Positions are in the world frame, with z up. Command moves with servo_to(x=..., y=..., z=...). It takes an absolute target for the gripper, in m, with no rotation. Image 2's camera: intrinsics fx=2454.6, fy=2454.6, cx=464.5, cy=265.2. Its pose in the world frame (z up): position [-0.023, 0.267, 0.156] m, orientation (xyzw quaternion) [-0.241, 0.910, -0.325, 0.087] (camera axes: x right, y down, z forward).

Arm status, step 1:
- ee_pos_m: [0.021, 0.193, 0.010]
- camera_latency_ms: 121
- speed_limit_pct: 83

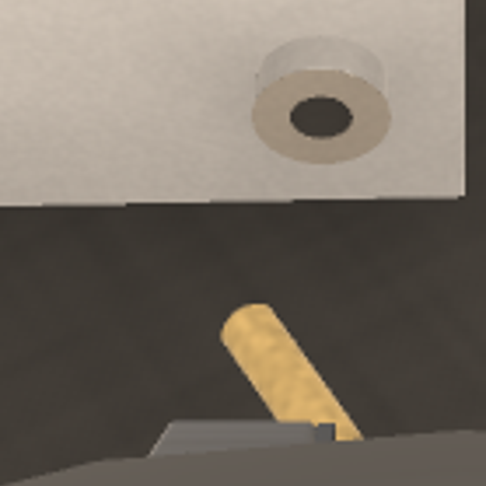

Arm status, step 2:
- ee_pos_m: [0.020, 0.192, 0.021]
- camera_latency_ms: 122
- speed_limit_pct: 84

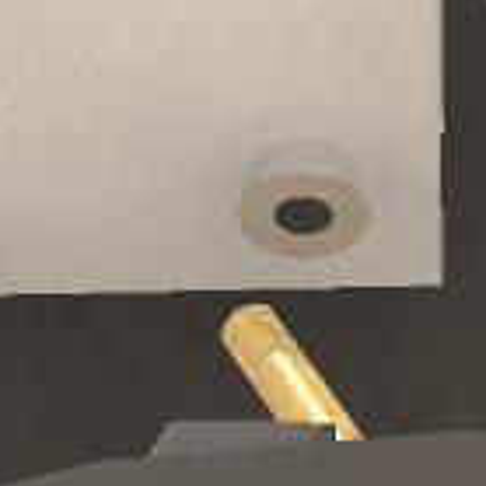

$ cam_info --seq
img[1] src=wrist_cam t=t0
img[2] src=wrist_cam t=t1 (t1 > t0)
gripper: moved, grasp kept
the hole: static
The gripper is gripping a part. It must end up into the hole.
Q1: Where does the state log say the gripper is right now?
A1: [0.020, 0.192, 0.021]

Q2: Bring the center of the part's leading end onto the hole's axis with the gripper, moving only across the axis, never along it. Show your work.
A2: Now at [0.020, 0.192, 0.021]
Move by [-0.003, -0.002, -0.005]
x: 0.020 - 0.003 = 0.017
y: 0.192 - 0.002 = 0.190
z: 0.021 - 0.005 = 0.016
=> servo_to(x=0.017, y=0.190, z=0.016)

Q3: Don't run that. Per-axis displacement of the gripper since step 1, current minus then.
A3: [-0.001, -0.001, 0.011]
